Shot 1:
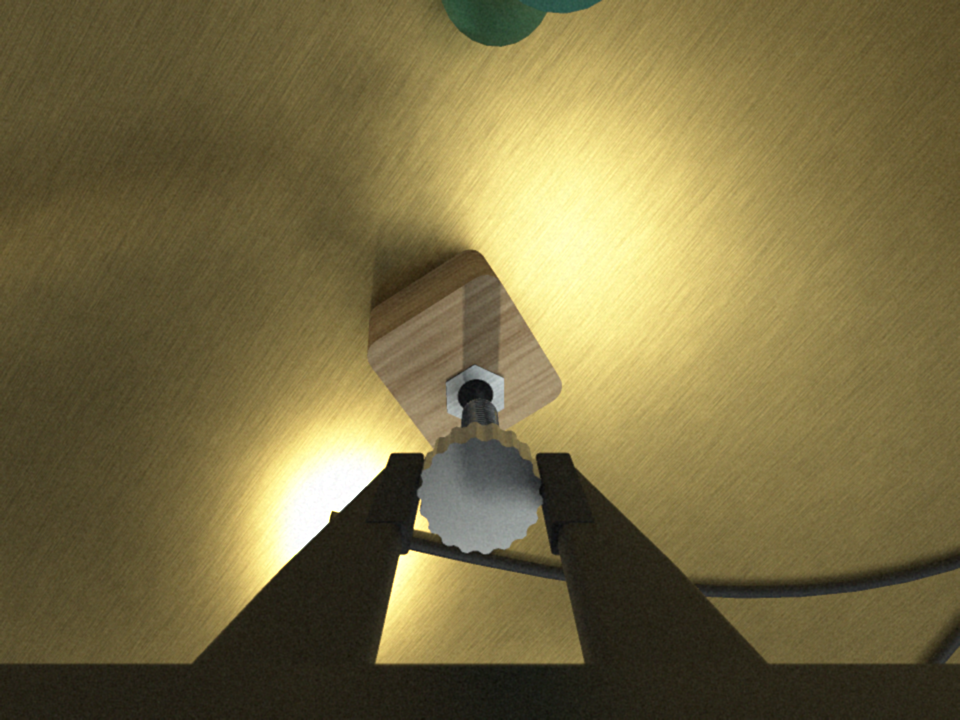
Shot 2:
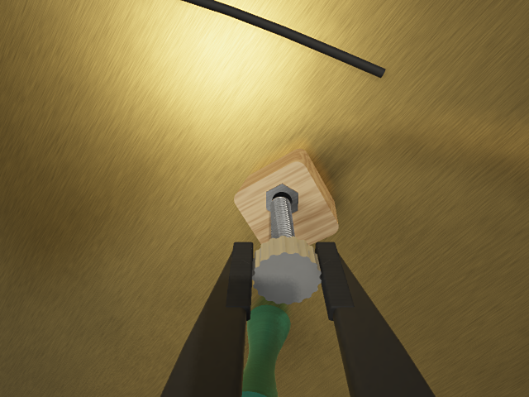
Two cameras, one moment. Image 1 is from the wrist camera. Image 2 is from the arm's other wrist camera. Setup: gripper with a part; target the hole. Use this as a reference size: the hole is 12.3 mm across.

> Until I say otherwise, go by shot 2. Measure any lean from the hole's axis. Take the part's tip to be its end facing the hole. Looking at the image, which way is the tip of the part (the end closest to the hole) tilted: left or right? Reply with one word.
left
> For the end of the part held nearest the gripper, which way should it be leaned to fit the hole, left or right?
left
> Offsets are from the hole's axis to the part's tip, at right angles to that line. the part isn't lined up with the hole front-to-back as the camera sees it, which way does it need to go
back, away from the camera
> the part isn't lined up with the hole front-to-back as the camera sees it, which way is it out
forward, toward the camera
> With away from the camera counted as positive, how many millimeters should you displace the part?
1.8 mm
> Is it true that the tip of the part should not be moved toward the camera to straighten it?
Yes
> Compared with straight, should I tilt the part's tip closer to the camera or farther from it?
Farther from the camera.
